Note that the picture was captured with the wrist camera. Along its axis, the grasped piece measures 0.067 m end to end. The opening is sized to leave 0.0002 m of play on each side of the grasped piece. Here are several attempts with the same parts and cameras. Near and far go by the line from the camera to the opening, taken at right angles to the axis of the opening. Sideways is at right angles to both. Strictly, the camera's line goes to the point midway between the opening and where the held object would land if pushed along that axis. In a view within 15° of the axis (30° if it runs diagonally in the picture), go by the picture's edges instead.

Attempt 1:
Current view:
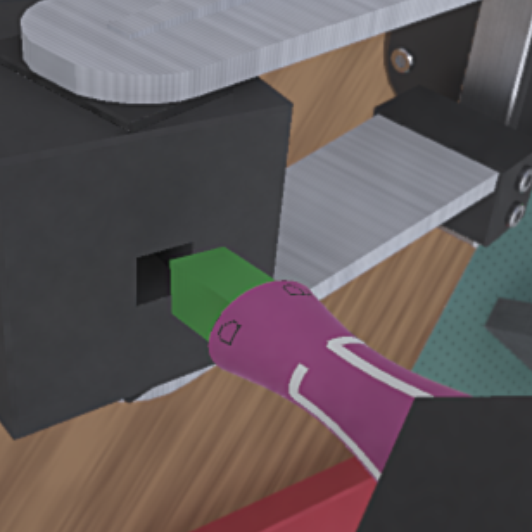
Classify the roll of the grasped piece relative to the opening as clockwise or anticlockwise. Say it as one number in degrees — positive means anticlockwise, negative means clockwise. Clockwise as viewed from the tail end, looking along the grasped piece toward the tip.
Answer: -2
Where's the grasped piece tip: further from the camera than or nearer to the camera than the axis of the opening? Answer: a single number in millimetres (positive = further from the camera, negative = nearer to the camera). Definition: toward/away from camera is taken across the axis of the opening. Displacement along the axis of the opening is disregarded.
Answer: -3
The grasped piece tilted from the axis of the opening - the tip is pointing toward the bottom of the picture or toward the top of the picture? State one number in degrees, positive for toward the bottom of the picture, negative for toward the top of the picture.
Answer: 6
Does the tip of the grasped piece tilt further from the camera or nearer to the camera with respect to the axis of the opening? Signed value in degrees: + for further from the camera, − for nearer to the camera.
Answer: 8
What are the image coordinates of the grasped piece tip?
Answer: (196, 278)
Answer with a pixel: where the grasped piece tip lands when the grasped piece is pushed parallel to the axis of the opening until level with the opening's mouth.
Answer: (162, 245)

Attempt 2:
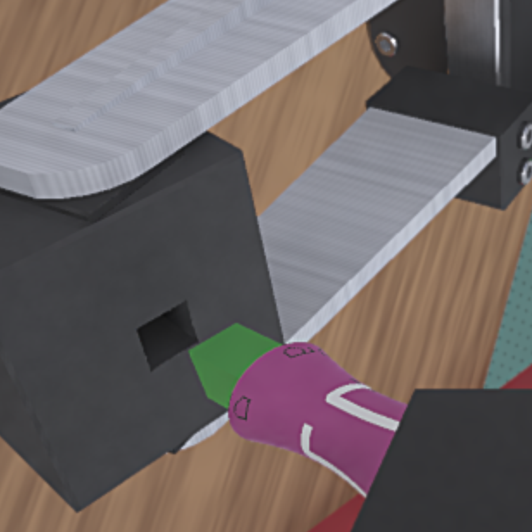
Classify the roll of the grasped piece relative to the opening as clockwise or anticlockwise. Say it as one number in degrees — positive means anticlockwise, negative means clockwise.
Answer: -1
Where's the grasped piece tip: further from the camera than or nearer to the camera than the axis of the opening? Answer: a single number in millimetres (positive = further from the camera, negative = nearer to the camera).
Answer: -2
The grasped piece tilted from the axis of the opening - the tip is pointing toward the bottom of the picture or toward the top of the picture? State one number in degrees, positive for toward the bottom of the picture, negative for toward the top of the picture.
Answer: 5
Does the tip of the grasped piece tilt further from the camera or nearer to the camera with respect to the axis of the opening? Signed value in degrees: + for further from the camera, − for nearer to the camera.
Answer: 13
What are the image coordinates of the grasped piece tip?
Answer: (220, 359)
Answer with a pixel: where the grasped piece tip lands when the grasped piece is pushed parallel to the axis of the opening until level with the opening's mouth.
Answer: (164, 317)

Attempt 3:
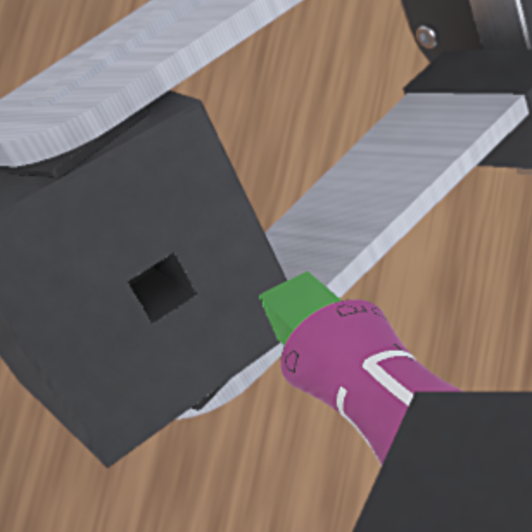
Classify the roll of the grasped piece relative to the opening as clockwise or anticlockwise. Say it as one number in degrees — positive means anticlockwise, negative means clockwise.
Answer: -3
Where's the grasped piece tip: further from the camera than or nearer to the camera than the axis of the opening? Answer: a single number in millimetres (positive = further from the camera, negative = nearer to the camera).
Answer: 3
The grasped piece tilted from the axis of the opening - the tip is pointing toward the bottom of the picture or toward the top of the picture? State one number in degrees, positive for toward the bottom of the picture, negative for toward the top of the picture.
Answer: -8
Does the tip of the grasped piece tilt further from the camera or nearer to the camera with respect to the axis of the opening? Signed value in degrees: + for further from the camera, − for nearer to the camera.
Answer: 5
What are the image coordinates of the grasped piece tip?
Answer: (291, 304)
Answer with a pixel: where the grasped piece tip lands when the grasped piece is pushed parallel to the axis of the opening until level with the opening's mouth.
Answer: (211, 260)
